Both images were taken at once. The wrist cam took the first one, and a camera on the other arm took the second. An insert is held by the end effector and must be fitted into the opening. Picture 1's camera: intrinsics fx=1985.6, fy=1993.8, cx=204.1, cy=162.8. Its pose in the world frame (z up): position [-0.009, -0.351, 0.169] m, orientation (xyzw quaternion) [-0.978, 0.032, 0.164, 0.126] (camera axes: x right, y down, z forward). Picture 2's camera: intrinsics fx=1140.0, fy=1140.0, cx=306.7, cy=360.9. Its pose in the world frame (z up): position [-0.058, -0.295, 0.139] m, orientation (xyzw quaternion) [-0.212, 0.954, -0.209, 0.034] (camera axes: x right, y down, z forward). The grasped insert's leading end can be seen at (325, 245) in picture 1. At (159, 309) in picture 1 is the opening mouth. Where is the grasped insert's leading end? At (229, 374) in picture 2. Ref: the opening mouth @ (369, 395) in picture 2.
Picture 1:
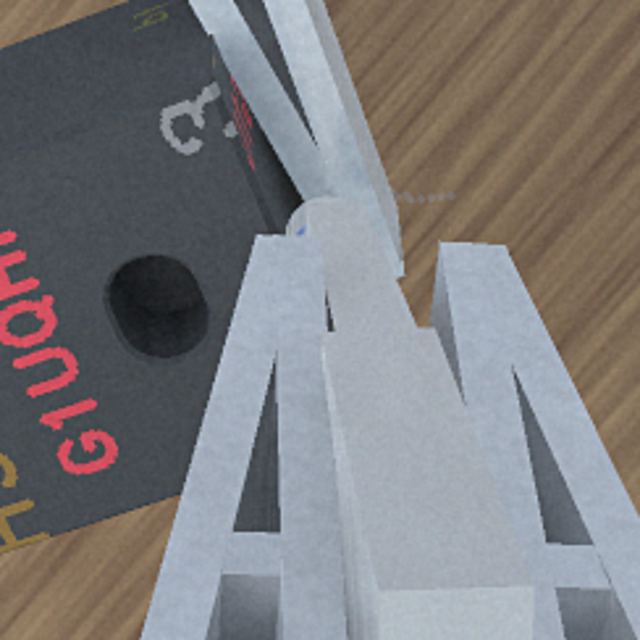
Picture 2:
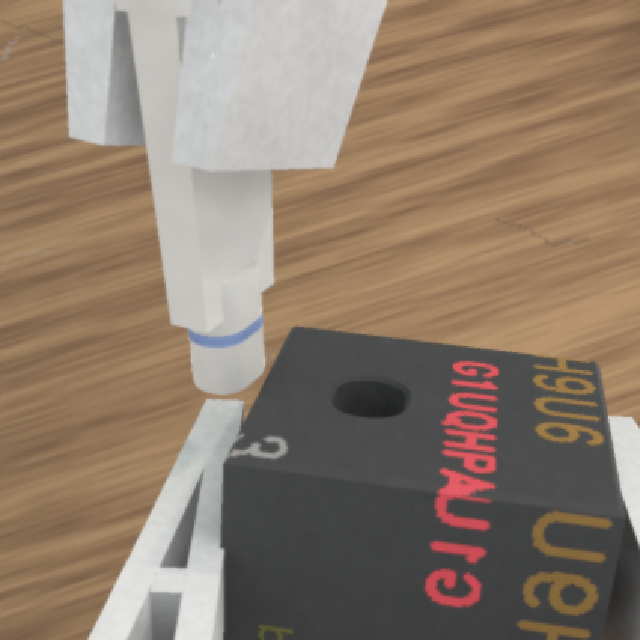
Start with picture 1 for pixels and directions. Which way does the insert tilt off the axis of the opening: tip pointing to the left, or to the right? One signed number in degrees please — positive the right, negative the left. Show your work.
Tip at (325, 245)
30 mm back along its center line: (381, 458)
If it were straight, that would be at (360, 541)
The difference has a component of 21.4 px to the right
At about 22.37 px/mm, that's 21.4 / 22.37 = 1.0 mm
Its tail end leans asin(1.0 / 30) = 2° that way, so its tip points to the left
Answer: -2

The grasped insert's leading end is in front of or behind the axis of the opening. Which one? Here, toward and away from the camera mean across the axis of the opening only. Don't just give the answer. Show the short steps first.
Picture 1: tip at (325, 245), opening at (159, 309)
Picture 2: tip at (229, 374), opening at (369, 395)
Let g be the gap along the axis, d the offset away from picture 1's camera, and s the offset to the right in picture 1
s ≈ 10.0 mm
In picture 1 it looks -4.2 mm out along the axis: 0.47 g + 0.88 d - 0.08 s = -4.2
In picture 2 it looks 0.6 mm out along the axis: 0.91 g + 0.38 d + 0.17 s = 0.6
Solving: g = 0.5 mm, d = -4.1 mm
Answer: in front

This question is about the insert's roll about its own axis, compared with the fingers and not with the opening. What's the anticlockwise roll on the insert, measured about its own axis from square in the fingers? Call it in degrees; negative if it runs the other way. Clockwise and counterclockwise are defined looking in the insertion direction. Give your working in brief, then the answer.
Across its tip, its midline runs from (286, 246) to (364, 244)
Square in the fingers, that would run from (286, 244) to (364, 246)
So it's rolled about 4° anticlockwise
Answer: 4

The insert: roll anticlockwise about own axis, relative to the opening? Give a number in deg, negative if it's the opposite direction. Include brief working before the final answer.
Across its tip, its midline runs from (286, 246) to (364, 244)
Matched to the opening, that would run from (288, 259) to (362, 231)
So it's rolled about 20° clockwise
Answer: -20

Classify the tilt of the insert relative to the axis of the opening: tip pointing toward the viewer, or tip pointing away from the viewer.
away
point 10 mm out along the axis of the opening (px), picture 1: (155, 395)
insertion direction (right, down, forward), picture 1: [0.00, -0.40, 0.91]
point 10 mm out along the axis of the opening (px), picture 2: (381, 271)
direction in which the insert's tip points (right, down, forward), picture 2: [0.03, 0.87, 0.49]
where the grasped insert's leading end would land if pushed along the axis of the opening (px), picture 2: (229, 381)
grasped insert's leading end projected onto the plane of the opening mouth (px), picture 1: (325, 241)

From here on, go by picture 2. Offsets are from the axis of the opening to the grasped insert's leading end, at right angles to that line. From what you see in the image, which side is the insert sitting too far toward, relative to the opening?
The left

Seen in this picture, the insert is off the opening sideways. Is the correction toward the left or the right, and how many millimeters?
Toward the right, 10.8 mm
